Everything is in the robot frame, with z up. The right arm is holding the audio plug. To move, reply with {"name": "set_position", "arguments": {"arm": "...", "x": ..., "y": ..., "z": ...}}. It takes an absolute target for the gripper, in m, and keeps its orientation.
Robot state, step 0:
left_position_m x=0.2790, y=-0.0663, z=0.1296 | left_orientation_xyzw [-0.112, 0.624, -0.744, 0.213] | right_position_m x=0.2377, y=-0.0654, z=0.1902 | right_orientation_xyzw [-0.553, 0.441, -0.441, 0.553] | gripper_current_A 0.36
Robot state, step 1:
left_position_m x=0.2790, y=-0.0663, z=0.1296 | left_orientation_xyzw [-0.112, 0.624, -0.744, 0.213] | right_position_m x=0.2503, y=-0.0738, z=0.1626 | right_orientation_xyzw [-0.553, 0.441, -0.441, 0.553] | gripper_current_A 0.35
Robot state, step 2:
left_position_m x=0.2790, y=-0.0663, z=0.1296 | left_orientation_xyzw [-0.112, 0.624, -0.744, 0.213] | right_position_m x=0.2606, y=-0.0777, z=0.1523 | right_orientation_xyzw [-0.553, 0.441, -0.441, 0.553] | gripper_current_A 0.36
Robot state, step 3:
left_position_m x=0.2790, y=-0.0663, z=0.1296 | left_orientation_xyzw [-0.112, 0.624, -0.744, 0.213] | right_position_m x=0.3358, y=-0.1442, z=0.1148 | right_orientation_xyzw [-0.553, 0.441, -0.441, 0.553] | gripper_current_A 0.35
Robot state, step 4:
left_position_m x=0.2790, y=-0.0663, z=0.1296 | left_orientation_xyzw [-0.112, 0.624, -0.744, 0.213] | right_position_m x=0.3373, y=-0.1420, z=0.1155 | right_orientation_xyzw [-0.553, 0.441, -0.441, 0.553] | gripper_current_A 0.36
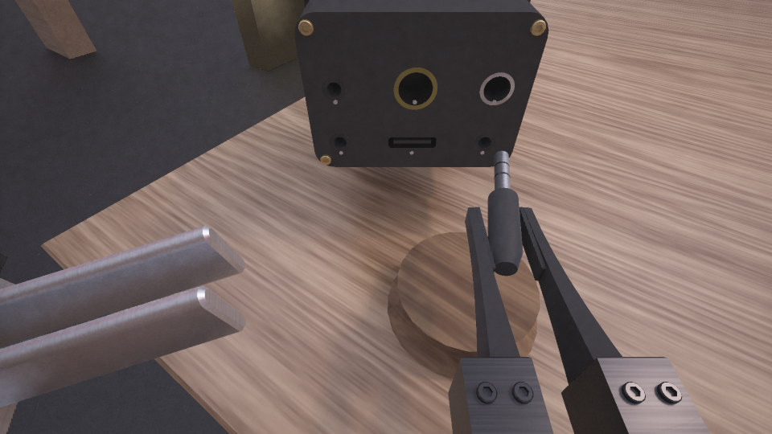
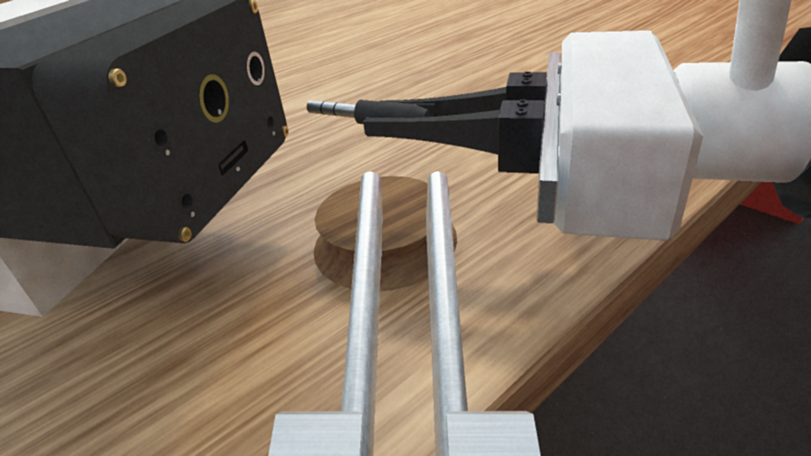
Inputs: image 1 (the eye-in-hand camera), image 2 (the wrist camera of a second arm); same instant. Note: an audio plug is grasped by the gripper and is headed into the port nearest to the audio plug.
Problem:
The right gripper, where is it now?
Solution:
x=0.3373, y=-0.1420, z=0.1155
